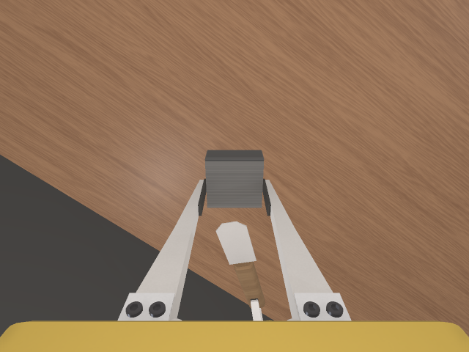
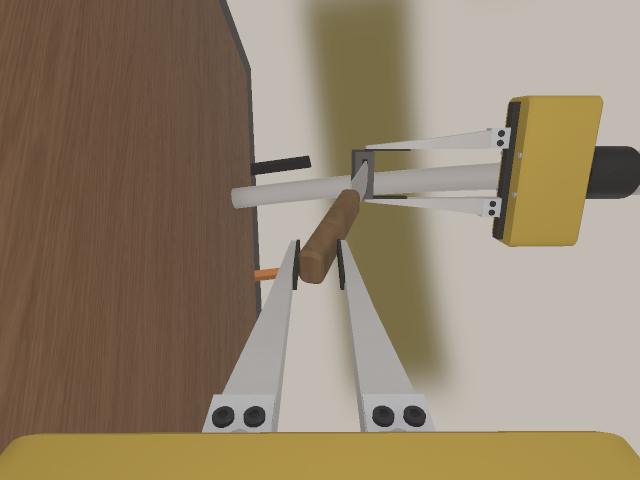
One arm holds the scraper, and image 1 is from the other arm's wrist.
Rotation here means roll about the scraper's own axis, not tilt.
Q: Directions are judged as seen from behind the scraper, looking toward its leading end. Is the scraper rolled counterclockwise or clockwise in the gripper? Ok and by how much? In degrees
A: 2° counterclockwise

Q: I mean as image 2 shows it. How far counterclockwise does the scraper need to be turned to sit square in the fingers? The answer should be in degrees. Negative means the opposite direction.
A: -2

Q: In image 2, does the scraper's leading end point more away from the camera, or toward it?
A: Away

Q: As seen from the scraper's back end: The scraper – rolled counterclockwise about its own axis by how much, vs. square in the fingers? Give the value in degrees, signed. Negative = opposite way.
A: 2
